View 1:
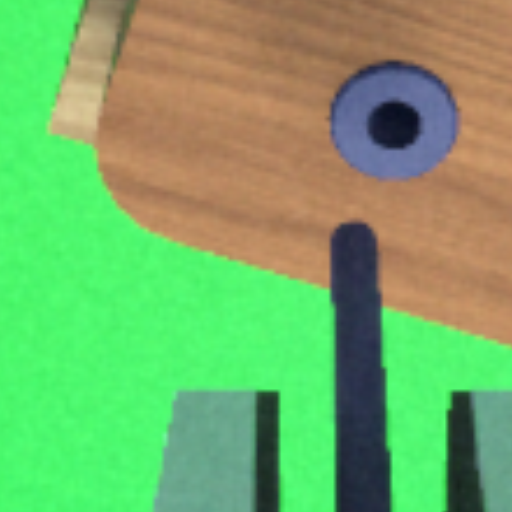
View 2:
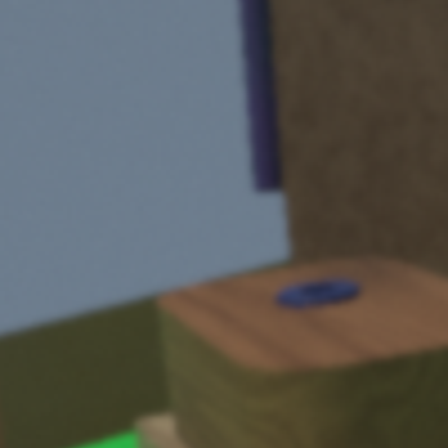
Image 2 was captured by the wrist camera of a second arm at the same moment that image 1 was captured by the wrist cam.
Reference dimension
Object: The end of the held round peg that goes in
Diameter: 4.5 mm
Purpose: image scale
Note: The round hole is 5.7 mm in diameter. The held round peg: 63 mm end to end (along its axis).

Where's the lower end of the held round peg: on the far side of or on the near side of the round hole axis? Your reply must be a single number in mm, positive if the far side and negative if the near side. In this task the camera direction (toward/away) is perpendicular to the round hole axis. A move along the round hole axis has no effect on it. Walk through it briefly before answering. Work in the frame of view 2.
View 2: tip at (268, 191), round hole at (318, 289)
View 1: tip at (353, 239), round hole at (394, 125)
Let g be the gap along the axis, d the offset away from view 2's camera, and s the offset to the right in view 2
s ≈ -6.0 mm
In view 2 it looks 15.3 mm out along the axis: 0.98 g + 0.19 d = 15.3
In view 1 it looks -4.3 mm across the axis (right is positive): -0.78 d + 0.63 s = -4.3
Solving: g = 15.5 mm, d = 0.7 mm
=> 0.7
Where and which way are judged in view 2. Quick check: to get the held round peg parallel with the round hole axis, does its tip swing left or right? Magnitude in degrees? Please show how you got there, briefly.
Tip at (268, 191)
20 mm back along its center line: (258, 53)
If it were straight, that would be at (253, 54)
The difference has a component of 5.1 px right
At about 6.82 px/mm, that's 5.1 / 6.82 = 0.7 mm
Its rear end leans asin(0.7 / 20) = 2° that way, so its tip points left
=> Right, 2 degrees
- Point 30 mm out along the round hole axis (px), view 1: (400, 280)
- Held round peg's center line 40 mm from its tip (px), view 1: (363, 480)
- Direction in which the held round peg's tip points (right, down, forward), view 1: [0.03, -0.57, 0.82]
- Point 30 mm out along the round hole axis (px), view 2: (297, 87)
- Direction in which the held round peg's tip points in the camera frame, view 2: [0.08, 0.94, 0.34]
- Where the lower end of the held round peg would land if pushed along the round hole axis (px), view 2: (279, 292)
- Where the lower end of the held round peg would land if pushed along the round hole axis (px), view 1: (353, 162)
